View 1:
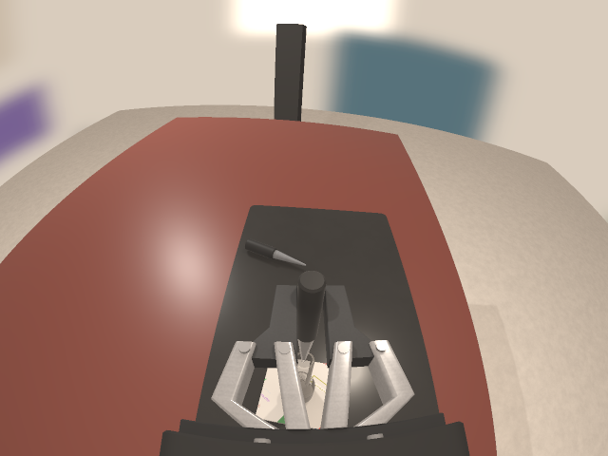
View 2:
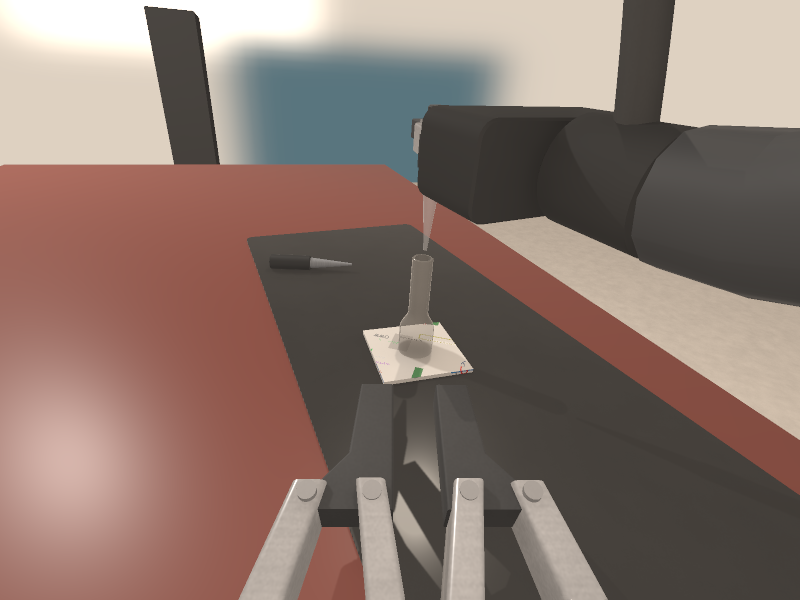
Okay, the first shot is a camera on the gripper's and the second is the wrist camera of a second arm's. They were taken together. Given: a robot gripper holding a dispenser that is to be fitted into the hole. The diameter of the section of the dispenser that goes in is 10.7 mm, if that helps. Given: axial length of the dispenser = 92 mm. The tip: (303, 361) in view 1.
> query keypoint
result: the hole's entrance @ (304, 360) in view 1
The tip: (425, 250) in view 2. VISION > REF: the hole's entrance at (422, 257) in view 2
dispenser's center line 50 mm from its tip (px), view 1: (307, 327)
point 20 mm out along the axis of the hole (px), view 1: (306, 348)
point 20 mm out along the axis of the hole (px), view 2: (425, 231)
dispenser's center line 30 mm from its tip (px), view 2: (429, 208)
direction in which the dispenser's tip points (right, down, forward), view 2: [-0.05, 0.86, 0.50]
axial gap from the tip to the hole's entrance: 8 mm
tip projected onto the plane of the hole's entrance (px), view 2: (424, 260)
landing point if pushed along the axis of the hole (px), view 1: (302, 365)
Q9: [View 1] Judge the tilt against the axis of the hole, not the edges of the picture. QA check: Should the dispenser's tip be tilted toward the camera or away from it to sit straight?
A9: The tip should be tilted 2° toward the camera.
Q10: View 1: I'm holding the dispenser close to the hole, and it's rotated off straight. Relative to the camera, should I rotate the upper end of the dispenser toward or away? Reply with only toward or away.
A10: away
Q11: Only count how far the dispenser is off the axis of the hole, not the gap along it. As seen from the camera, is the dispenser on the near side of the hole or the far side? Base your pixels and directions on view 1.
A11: near
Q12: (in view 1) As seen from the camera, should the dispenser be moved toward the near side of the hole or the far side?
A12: far
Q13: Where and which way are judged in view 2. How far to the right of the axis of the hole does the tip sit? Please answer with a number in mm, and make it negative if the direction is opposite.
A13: 1
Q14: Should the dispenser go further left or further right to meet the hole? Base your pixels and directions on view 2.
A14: left
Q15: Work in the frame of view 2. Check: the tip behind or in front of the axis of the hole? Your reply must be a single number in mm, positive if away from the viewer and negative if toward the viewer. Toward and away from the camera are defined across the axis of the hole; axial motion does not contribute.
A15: -4
